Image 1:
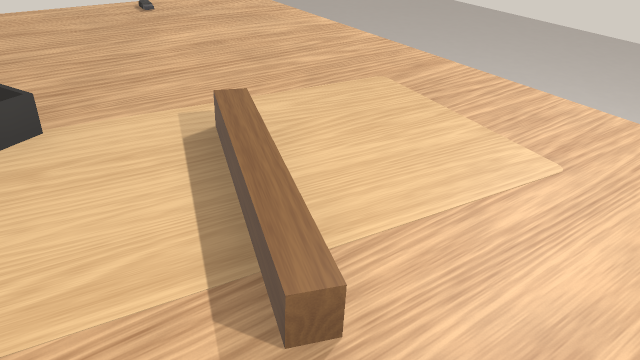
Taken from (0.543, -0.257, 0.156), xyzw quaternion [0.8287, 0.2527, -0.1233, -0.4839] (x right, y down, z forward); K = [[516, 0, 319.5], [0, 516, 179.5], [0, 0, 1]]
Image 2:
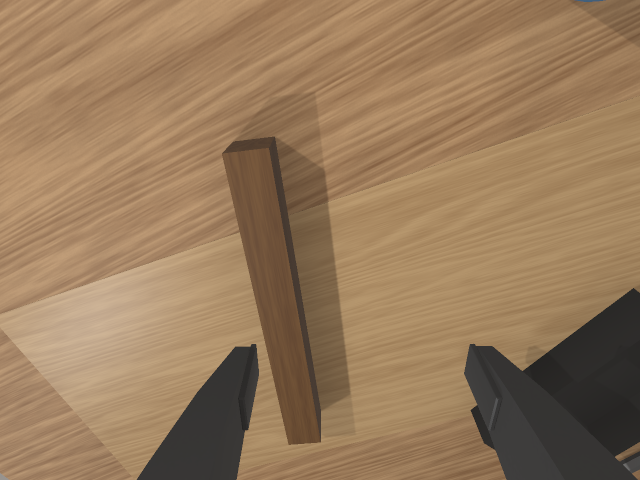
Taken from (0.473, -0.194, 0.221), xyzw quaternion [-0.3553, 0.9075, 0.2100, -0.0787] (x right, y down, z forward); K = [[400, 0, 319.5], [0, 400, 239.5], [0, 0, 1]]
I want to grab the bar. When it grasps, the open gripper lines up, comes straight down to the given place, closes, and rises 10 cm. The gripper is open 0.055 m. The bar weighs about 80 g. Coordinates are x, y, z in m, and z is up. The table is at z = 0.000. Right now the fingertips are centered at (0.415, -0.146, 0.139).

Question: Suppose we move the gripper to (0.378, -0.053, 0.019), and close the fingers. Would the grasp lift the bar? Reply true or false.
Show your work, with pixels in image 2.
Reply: Open fingertips: (239, 338) and (325, 338)
Their height above the table: 0.019 m
Way in: clear.
The fingers overlap it by 0.008 m from their tips.
Width at the pads: 0.023 m
Once gripped, the pads press on it about 5° from head-on.
Weight: about 80 g
Center of mass: (282, 311), 0.017 m horizontally from the middle of where it's gripped
The pads can hold that.
Answer: true

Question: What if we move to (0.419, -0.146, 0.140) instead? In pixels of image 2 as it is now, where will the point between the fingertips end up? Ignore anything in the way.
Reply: (350, 352)

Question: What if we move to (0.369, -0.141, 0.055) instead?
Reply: (405, 294)
